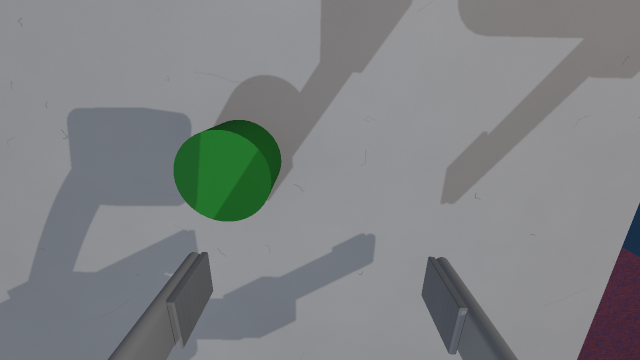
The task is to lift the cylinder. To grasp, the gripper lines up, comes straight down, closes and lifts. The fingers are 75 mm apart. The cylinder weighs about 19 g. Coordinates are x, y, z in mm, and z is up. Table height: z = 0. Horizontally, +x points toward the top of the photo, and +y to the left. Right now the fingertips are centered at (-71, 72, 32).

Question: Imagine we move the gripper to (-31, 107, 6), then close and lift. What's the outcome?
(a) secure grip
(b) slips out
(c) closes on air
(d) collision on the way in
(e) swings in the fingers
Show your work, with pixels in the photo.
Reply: Open fingertips: (133, 145) and (324, 149)
Their height above the table: 6 mm
Way in: clear.
The fingers overlap it by 18 mm from their tips.
Width at the pads: 32 mm
Once gripped, the pads press on it head-on.
Weight: about 19 g
Center of mass: (233, 167), 7 mm horizontally from the middle of where it's gripped
The pads can hold that.
Answer: a

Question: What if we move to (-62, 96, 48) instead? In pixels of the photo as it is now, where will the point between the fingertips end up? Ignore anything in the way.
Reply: (234, 285)
